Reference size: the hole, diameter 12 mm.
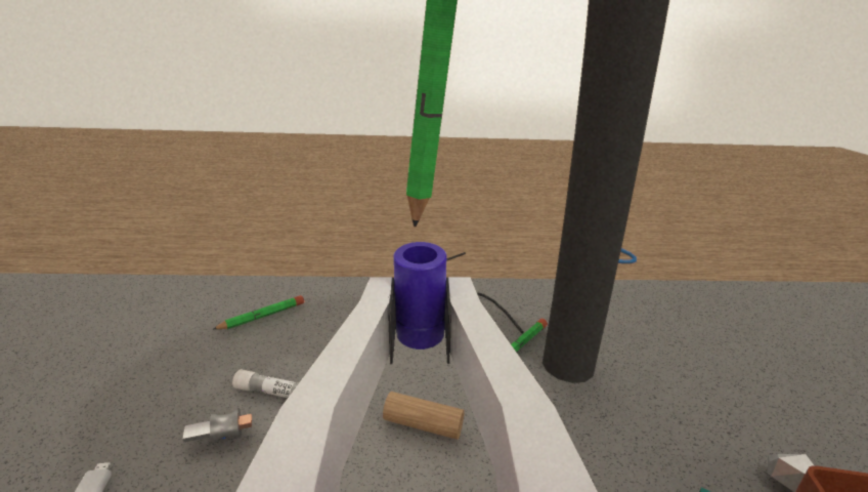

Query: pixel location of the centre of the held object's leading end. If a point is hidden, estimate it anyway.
(414, 226)
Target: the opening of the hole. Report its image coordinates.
(420, 254)
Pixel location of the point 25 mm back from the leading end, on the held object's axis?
(423, 156)
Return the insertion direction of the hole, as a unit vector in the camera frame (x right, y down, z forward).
[-0.01, 0.87, 0.50]
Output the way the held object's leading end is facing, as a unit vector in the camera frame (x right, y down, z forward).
[-0.12, 0.87, 0.48]
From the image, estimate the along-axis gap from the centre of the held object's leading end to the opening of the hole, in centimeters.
0.92
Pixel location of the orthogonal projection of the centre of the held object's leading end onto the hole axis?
(419, 231)
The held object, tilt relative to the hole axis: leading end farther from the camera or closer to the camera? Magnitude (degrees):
0 deg
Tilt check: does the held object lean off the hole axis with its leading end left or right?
Left
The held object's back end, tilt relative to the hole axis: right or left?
Right
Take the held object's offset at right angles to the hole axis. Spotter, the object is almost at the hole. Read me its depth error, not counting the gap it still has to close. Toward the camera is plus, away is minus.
-3.5 mm
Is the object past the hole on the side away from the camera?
Yes
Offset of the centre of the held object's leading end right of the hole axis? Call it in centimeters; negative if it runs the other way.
-0.17
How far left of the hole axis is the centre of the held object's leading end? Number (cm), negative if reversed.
0.17
